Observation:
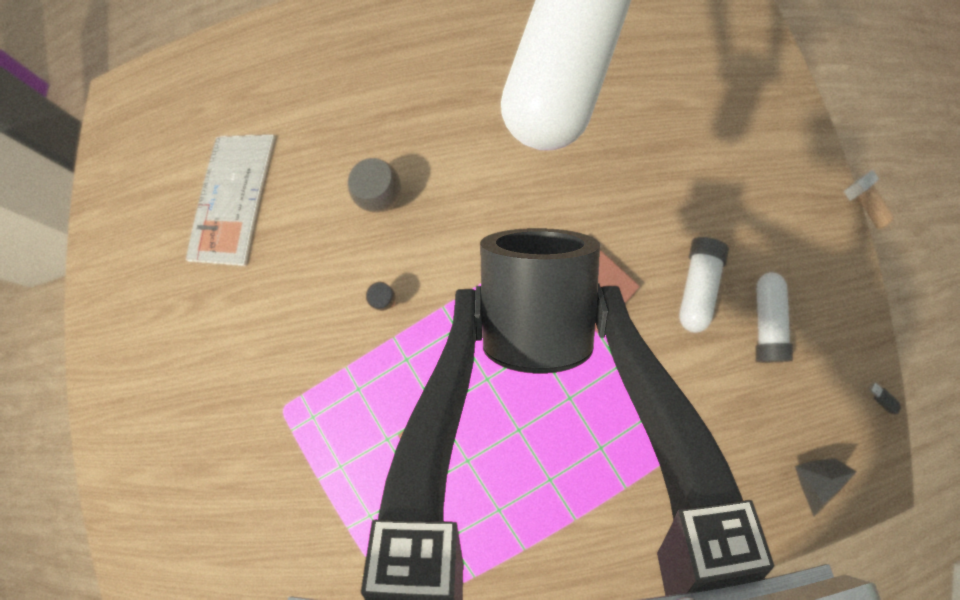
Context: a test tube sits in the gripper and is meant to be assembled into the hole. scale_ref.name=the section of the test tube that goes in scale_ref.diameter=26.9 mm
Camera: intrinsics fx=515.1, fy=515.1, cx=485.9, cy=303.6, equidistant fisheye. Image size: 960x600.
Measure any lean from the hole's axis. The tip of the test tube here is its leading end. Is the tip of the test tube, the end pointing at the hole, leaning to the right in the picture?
No
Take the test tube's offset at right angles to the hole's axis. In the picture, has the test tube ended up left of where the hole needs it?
Yes
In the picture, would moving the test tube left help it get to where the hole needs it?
No
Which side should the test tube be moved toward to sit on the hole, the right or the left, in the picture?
right
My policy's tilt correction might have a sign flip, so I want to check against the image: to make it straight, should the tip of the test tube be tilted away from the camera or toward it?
The tip should be tilted away from the camera.
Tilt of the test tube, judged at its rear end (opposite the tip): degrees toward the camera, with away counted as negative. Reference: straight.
-7°
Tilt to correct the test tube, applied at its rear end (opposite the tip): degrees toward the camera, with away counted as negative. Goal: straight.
7°
